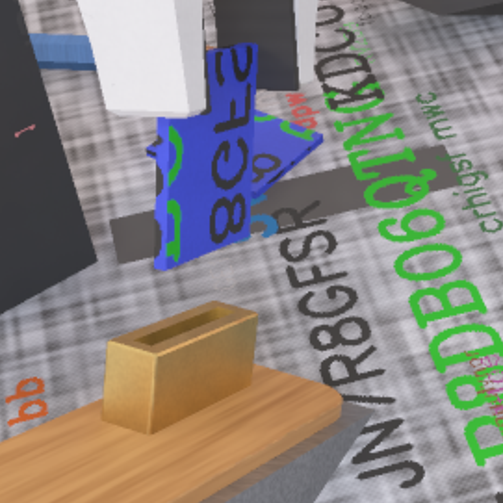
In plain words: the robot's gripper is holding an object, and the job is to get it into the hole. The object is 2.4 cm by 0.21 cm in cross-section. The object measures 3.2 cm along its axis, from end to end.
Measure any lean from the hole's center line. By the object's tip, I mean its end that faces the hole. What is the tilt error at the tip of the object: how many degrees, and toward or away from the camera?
1.5° away from the camera
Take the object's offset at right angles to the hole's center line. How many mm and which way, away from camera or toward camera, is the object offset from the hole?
10.7 mm toward the camera.
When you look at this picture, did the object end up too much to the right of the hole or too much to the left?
right
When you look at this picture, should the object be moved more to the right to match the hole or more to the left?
left
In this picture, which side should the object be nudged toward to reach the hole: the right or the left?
It should be nudged toward the left.
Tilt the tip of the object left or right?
Left
